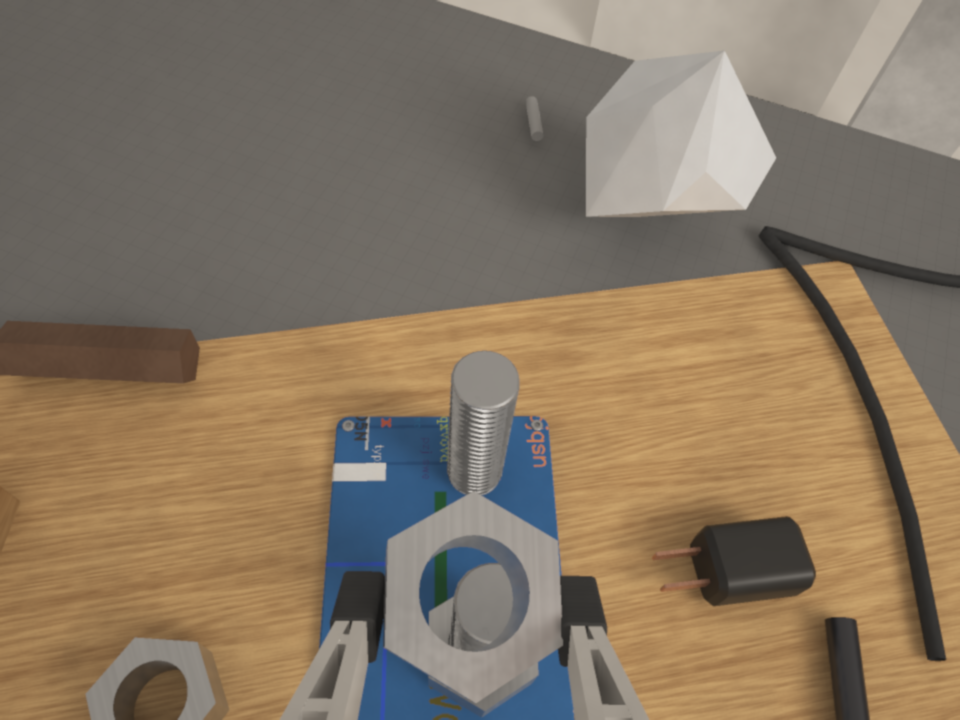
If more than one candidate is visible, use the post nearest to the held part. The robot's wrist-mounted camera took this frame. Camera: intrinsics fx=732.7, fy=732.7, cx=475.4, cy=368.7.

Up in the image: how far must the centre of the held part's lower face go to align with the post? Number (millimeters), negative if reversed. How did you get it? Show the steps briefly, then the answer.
Bottom at (463, 597), post at (494, 602)
Gap along the axis ≈ 31.5 mm
Pushed straight on, it lands at (459, 625)
Its miss has a component of 24.2 px down in the image
Scale that way ≈ 3.62 px/mm
Offset = 24.2 / 3.62 = 6.7 mm
=> 6.7

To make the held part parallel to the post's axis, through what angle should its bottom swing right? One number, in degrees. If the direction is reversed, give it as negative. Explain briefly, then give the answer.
Bottom at (463, 597)
20 mm back along its center line: (474, 592)
If it were straight, that would be at (466, 575)
The difference has a component of 7.9 px right
At about 4.54 px/mm, that's 7.9 / 4.54 = 1.7 mm
Its tail end leans asin(1.7 / 20) = 5° that way, so its bottom points left
=> 5

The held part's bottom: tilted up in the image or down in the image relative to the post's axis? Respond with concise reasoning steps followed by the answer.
Bottom at (463, 597)
20 mm back along its center line: (474, 592)
If it were straight, that would be at (466, 575)
The difference has a component of 16.0 px down in the image
At about 4.57 px/mm, that's 16.0 / 4.57 = 3.5 mm
Its tail end leans asin(3.5 / 20) = 10° that way, so its bottom points up in the image
=> up

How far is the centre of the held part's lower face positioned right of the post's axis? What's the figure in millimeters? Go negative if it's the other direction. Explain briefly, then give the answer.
Bottom at (463, 597), post at (494, 602)
Gap along the axis ≈ 31.5 mm
Pushed straight on, it lands at (459, 625)
Its miss has a component of 35.3 px left
Scale that way ≈ 3.52 px/mm
Offset = 35.3 / 3.52 = 10.0 mm
=> -10.0
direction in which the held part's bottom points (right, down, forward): [-0.14, 0.35, 0.93]
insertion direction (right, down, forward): [-0.05, 0.52, 0.86]
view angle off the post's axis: 14°
